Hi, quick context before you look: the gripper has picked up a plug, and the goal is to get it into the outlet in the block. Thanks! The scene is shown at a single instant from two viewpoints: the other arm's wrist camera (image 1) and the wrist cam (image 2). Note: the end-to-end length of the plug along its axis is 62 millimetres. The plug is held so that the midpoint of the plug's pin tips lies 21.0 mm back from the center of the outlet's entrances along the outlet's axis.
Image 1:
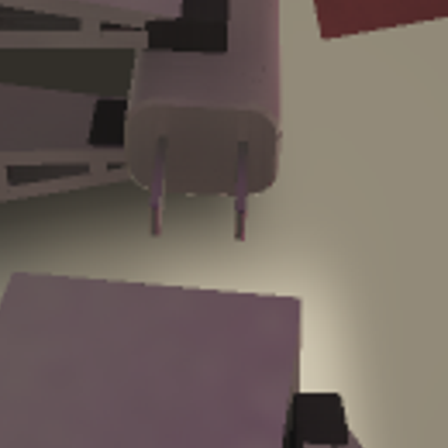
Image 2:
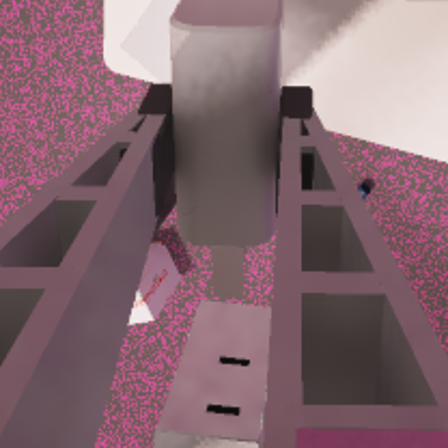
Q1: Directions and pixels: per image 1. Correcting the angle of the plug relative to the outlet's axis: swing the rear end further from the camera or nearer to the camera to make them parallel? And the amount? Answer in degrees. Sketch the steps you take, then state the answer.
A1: Tip at (197,224)
30 mm back along its center line: (205,105)
If it were straight, that would be at (228,100)
The difference has a component of 9.3 px further from the camera
At about 4.59 px/mm, that's 9.3 / 4.59 = 2.0 mm
Its rear end leans asin(2.0 / 30) = 4° that way, so its tip points nearer to the camera
=> nearer, 4°
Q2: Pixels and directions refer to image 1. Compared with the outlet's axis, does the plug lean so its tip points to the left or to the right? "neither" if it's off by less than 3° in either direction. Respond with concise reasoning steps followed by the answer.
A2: Tip at (197,224)
30 mm back along its center line: (205,105)
If it were straight, that would be at (228,100)
The difference has a component of 20.4 px to the left
At about 5.9 px/mm, that's 20.4 / 5.9 = 3.5 mm
Its rear end leans asin(3.5 / 30) = 7° that way, so its tip points to the right
=> right
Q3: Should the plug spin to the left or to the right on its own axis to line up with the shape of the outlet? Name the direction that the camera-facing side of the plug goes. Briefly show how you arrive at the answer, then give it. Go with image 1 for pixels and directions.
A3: Across its tip, its midline runs from (149,222) to (245,227)
Matched to the outlet, that would run from (149,224) to (245,224)
So it's rolled about 4° to the right
=> left
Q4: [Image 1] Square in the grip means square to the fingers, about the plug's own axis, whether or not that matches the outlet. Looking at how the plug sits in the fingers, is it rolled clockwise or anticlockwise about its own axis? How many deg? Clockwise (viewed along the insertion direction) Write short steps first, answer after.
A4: Across its tip, its midline runs from (149,222) to (245,227)
Square in the fingers, that would run from (149,222) to (245,227)
So it's rolled about 0°
=> 0°
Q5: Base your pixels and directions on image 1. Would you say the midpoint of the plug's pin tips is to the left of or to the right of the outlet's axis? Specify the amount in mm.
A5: right, 7.6 mm
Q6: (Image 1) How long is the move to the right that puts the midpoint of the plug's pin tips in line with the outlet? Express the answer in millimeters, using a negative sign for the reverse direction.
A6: -7.6
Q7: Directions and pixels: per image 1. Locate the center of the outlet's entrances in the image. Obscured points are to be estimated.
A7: (115,319)
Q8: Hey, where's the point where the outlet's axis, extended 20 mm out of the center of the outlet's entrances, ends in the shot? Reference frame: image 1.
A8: (146,215)
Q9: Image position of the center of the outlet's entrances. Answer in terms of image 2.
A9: (229,384)
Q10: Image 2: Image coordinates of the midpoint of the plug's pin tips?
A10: (231,273)
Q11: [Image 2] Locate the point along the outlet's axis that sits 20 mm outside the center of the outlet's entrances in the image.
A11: (234,301)
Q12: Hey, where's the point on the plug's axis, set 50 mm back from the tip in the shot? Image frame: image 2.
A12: (230,63)
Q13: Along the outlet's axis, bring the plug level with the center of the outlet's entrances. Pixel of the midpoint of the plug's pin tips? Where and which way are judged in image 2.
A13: (226,357)
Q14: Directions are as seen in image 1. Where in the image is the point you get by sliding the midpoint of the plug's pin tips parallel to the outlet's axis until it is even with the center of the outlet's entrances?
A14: (170,333)
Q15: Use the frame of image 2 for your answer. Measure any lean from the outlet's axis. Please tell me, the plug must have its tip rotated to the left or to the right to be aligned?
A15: To the left.
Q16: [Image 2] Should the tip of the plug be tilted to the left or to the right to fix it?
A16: The tip should be tilted to the left.
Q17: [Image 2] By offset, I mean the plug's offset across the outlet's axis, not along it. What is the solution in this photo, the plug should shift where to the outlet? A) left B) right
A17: B
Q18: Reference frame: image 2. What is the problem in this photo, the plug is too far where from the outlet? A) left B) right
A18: A
